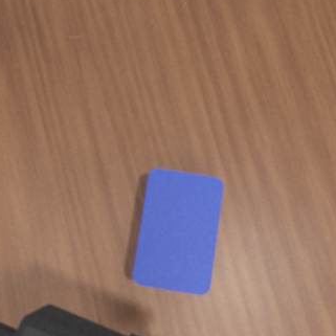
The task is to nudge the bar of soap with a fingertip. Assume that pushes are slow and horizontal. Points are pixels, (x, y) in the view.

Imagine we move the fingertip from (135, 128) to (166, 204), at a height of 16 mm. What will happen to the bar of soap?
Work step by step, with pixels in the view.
In the view, it goes mostly down.
The center of mass is at (177, 231).
The push's line passes through the center of mass.
Pushing down, through the center of mass, slides it with almost no turn.
Answer: It slides along with almost no turn.
